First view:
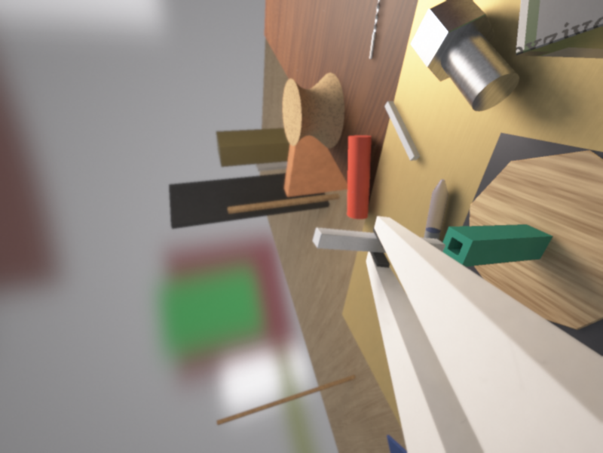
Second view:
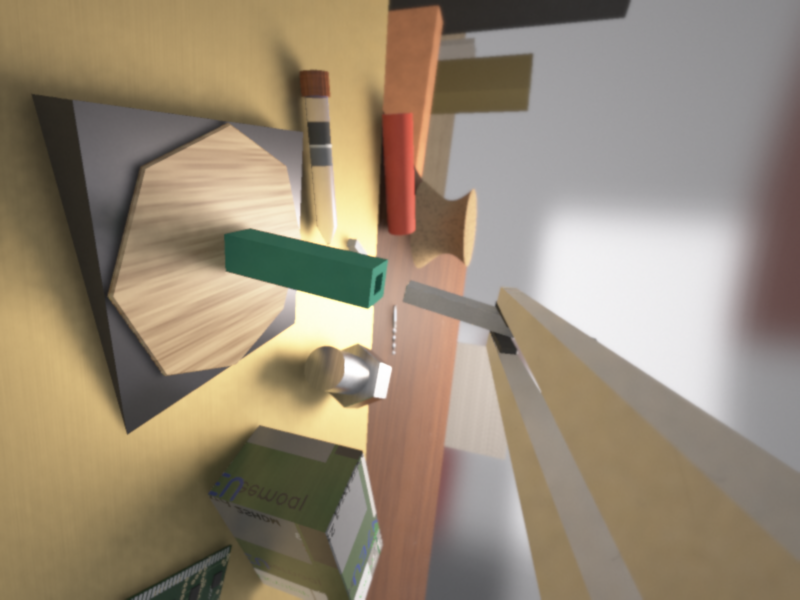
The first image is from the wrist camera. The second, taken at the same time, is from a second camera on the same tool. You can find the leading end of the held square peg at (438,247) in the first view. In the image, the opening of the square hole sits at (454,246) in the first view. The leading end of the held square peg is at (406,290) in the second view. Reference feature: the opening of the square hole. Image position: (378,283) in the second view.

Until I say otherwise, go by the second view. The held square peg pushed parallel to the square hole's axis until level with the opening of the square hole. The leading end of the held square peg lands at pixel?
(378,283)
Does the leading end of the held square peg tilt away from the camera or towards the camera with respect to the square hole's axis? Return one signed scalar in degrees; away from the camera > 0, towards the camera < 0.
-5
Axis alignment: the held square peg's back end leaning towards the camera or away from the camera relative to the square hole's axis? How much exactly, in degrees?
Away, 5°
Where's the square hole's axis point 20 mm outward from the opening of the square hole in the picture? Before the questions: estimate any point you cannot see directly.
(428,296)
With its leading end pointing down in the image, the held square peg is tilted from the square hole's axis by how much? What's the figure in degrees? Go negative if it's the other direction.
-4
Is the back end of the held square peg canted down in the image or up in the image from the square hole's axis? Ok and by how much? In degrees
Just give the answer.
Down, 4°
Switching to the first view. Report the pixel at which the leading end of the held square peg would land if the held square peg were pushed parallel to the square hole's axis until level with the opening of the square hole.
(455,246)
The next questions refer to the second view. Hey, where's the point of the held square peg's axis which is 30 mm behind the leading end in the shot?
(484,315)
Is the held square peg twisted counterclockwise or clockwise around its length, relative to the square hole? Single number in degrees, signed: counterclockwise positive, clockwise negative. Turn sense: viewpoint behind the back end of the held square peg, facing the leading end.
2
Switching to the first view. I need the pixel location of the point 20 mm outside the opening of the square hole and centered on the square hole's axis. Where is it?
(425,248)
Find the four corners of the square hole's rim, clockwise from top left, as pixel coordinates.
(452,237), (463,243), (457,256), (447,249)
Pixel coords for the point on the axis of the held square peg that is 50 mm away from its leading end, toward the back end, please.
(354,240)
